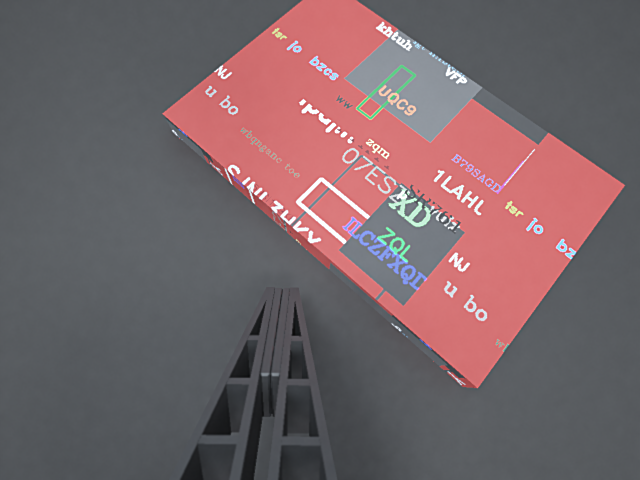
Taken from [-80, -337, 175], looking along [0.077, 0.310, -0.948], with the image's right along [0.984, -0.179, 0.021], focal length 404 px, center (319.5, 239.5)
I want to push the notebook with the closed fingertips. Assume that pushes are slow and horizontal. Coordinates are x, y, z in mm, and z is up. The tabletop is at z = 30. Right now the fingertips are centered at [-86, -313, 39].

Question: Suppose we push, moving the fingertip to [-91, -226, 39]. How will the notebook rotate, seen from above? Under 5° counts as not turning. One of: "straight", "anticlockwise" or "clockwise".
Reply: clockwise
